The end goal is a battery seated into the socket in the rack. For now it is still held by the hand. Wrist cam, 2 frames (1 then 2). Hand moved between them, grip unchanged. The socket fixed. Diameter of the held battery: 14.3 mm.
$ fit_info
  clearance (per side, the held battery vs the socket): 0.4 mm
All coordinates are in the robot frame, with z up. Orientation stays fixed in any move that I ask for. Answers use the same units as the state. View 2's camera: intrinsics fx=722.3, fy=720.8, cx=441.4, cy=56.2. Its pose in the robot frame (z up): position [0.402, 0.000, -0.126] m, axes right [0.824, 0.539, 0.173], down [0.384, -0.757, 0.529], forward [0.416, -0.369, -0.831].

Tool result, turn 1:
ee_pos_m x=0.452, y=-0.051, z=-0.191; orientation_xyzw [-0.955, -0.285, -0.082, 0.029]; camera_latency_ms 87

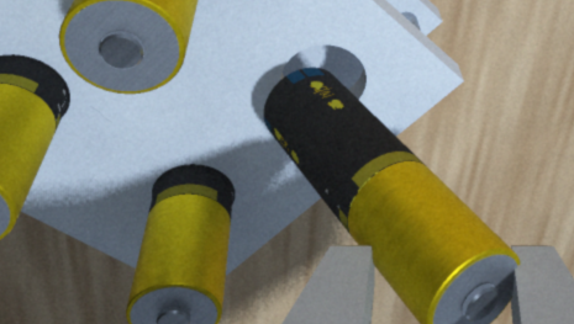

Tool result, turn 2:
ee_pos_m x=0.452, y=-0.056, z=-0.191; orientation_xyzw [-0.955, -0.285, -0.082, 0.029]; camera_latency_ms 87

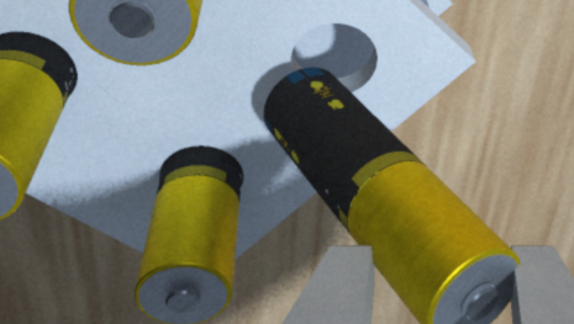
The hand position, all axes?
x=0.452, y=-0.056, z=-0.191

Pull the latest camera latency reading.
87 ms

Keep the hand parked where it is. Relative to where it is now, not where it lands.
x=0.000, y=0.000, z=0.000

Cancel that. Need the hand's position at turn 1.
x=0.452, y=-0.051, z=-0.191
